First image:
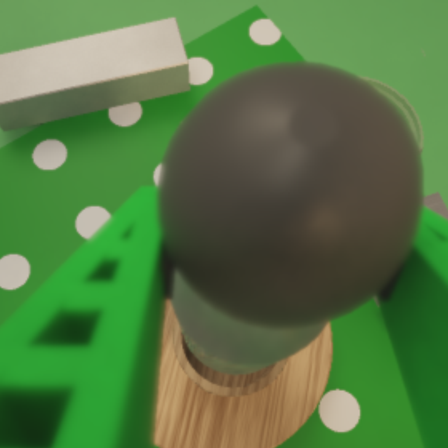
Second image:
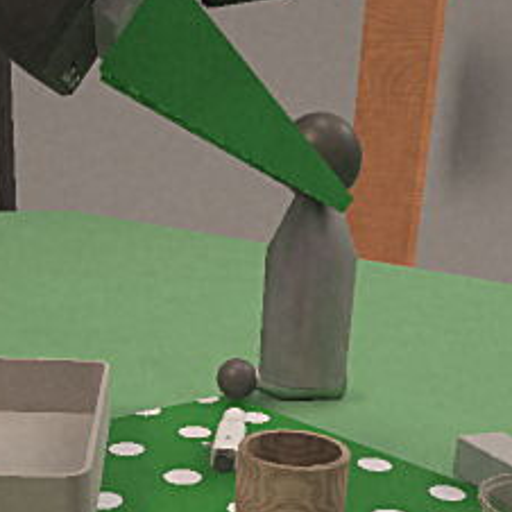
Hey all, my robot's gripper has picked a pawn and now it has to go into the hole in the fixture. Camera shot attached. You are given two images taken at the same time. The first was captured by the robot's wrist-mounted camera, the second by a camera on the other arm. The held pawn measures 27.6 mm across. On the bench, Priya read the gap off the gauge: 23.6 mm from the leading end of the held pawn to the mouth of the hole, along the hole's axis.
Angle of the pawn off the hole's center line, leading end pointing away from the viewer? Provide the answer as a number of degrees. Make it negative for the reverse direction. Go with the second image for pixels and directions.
0

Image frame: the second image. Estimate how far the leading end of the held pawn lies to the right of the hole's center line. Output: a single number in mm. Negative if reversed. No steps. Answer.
0.6

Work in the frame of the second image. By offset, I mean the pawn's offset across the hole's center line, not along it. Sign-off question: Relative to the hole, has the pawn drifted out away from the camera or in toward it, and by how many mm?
Out away from the camera, 0.7 mm
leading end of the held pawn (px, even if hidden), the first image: [235, 319]
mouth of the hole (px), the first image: [232, 335]
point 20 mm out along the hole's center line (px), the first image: [236, 324]
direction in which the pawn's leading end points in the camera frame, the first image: [0.02, 0.25, 0.97]
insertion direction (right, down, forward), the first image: [0.02, 0.25, 0.97]
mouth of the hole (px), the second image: [294, 448]
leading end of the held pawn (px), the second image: [301, 377]
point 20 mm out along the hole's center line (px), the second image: [298, 389]
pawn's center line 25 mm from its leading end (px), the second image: [308, 298]
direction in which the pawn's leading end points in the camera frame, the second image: [-0.08, 0.94, 0.34]
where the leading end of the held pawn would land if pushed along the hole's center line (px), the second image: [296, 447]
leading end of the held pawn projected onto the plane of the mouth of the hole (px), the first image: [230, 332]
